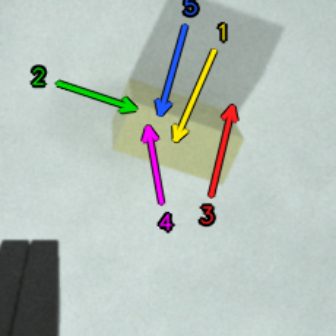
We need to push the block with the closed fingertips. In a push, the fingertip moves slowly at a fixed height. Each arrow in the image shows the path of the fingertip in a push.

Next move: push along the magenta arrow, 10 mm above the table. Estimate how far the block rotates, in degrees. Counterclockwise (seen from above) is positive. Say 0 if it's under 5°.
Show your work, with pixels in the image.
The push goes from (161, 202) to (148, 128).
In the image, it goes mostly up.
The center of mass is at (174, 129). Projected to the push's height, it's at (172, 124).
The push's line passes left of the center of mass.
Pushing up, left of the center of mass, turns it clockwise.
Answer: -23
